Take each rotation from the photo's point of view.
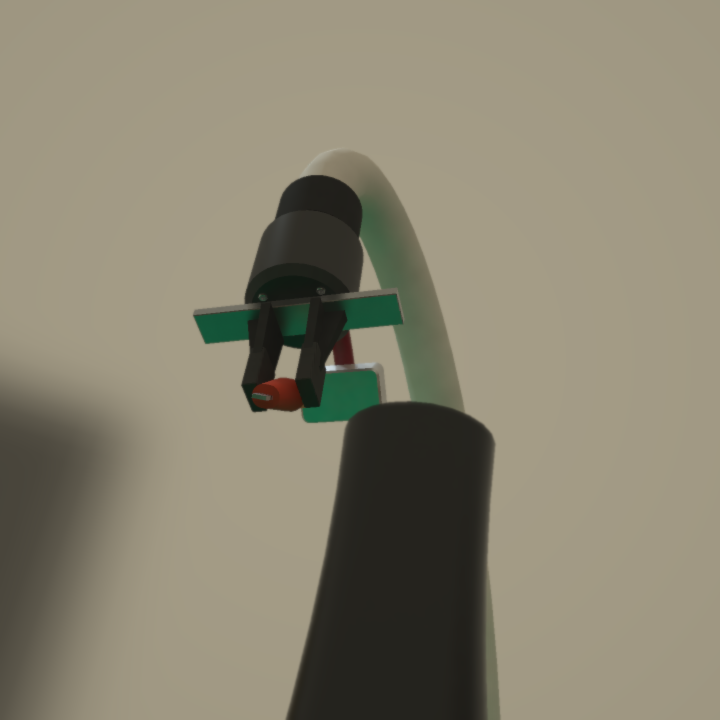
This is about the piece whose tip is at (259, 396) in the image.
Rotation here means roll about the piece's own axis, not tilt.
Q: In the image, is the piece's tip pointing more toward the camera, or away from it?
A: Toward
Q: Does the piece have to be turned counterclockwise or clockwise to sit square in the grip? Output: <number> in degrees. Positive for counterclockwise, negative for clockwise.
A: +15
